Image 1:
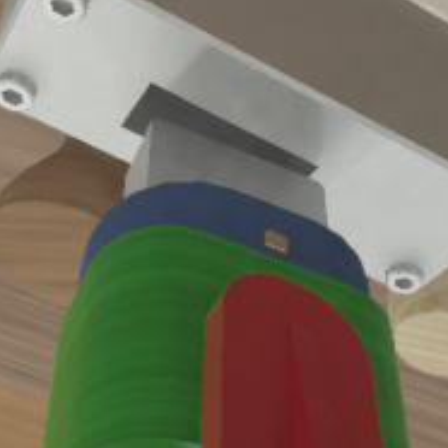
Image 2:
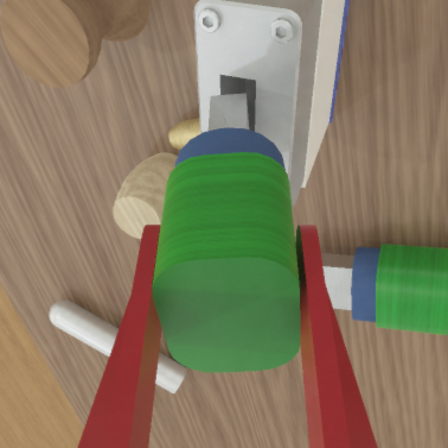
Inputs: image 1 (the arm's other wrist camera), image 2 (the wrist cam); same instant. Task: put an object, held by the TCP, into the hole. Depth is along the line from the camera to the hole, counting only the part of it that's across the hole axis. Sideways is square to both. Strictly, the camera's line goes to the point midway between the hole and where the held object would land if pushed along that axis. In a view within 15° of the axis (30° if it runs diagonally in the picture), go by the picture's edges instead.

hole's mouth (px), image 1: (219, 146)
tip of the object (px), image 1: (225, 175)
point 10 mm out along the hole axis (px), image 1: (209, 194)
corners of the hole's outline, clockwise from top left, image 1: (150, 82), (318, 166), (281, 204), (120, 126)
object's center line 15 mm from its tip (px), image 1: (225, 232)
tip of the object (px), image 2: (232, 132)
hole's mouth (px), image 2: (237, 119)
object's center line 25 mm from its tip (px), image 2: (232, 181)
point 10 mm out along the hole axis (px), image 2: (228, 136)
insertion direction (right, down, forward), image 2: [0.30, -0.69, 0.66]
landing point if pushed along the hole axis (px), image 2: (237, 124)
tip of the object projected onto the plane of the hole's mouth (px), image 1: (230, 152)

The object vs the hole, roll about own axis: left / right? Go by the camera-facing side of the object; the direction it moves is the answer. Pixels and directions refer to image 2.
left

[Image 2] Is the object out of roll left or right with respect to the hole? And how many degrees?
5° left

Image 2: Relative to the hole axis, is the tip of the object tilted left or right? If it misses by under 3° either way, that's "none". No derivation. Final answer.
left

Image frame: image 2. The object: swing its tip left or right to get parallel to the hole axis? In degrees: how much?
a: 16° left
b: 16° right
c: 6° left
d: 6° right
b

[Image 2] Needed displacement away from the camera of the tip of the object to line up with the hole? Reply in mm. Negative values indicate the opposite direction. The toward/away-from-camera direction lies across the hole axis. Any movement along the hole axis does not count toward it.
-2

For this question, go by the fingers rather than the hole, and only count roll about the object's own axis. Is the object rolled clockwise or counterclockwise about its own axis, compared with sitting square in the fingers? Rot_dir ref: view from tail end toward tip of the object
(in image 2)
counterclockwise
